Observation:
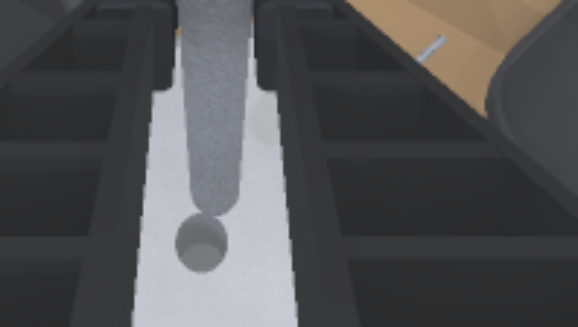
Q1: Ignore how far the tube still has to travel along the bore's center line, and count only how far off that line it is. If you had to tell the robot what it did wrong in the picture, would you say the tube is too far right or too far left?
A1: I'd say it's too far right.

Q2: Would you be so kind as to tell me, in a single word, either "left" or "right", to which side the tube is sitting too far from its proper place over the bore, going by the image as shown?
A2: right

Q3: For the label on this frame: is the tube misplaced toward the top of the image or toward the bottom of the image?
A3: Top
